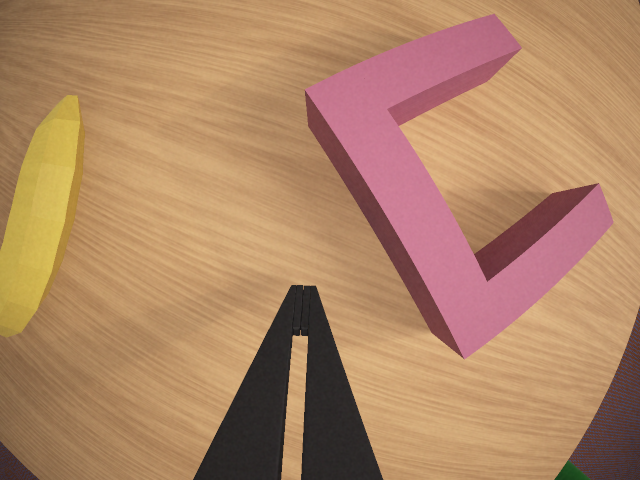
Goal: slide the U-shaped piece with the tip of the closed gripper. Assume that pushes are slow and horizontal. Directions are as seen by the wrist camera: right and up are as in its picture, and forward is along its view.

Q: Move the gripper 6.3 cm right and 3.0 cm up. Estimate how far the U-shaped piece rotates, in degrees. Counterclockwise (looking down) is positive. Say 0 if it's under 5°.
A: 19

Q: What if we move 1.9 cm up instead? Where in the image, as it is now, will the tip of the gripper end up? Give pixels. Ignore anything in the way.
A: [303, 234]

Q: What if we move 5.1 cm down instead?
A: [305, 415]
